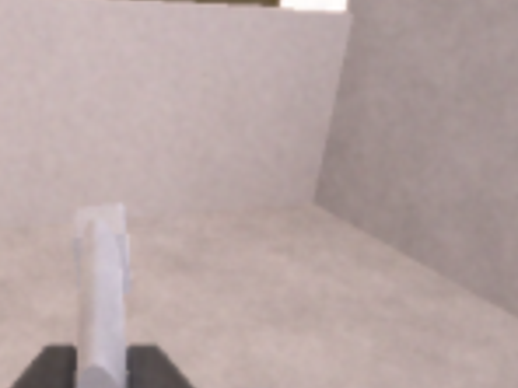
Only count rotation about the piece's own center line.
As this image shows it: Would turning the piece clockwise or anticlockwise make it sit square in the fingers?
Clockwise

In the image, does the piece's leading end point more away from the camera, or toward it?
Away

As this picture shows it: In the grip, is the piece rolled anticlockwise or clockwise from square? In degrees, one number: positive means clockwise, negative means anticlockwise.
-6.8
